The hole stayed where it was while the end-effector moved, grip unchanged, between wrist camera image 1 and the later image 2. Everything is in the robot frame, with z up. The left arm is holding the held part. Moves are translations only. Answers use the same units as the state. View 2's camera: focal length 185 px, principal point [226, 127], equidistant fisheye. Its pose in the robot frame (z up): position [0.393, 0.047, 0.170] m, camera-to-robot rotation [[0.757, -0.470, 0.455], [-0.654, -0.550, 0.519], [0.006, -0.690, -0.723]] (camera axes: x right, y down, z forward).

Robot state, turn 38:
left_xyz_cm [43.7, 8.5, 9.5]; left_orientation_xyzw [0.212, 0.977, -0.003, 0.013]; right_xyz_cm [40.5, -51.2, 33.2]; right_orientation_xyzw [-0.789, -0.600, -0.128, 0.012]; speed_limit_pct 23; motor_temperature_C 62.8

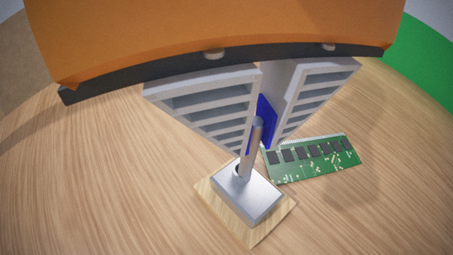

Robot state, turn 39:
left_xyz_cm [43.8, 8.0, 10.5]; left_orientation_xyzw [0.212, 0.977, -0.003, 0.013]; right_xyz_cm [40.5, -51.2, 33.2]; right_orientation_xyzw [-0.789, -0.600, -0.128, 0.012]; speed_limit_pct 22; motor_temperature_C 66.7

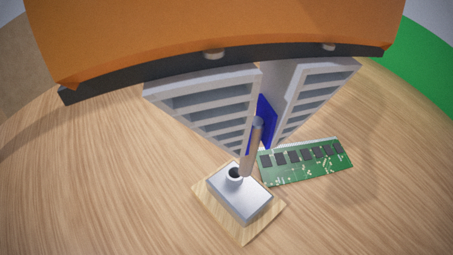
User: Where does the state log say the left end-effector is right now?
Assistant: [43.8, 8.0, 10.5]
